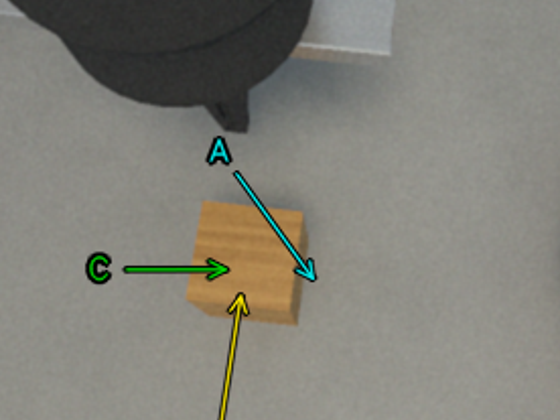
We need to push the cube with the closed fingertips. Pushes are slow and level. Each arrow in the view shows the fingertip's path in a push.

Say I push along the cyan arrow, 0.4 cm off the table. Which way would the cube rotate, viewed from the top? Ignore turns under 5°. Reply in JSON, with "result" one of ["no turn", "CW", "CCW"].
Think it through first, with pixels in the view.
The push goes from (236, 173) to (312, 278).
In the view, it goes mostly down.
The center of mass is at (253, 267). Projected to the push's height, it's at (257, 275).
The push's line passes right of the center of mass.
Pushing down, right of the center of mass, turns it clockwise.
Answer: {"result": "CW"}
